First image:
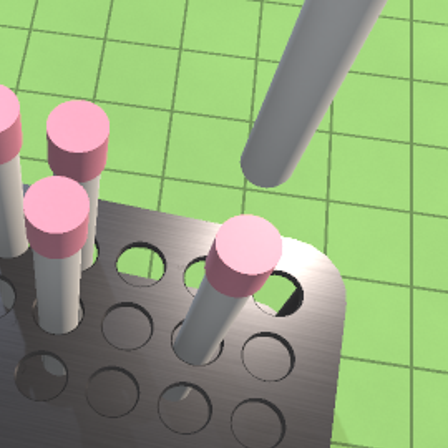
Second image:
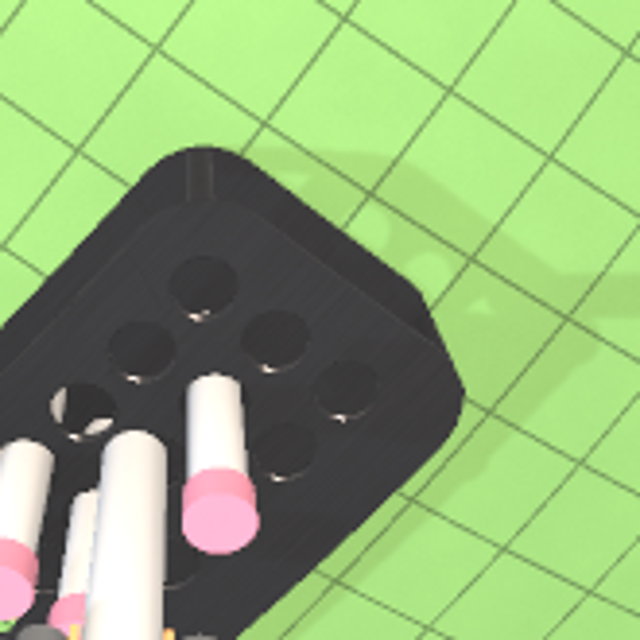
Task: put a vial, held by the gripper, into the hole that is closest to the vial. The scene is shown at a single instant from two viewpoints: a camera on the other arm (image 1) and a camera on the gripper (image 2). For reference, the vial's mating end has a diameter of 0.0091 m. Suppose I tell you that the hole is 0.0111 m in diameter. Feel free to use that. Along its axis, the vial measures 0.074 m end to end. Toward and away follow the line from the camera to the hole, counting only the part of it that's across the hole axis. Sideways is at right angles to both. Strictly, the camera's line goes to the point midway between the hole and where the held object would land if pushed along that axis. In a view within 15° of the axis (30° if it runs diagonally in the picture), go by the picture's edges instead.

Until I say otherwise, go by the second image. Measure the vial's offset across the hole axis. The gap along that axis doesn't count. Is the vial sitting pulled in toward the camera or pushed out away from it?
Pulled in toward the camera, 1.0 mm.
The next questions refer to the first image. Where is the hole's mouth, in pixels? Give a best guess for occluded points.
(208, 278)
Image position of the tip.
(265, 167)
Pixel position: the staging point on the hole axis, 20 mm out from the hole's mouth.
(231, 231)
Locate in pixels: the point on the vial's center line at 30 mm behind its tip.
(338, 13)
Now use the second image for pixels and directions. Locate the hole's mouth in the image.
(142, 351)
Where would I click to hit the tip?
(135, 454)
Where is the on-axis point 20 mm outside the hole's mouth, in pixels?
(139, 402)
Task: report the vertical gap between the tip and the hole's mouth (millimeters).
39.4 mm
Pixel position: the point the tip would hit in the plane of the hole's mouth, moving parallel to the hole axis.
(143, 346)
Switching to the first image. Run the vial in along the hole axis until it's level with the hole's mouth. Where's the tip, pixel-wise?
(212, 277)
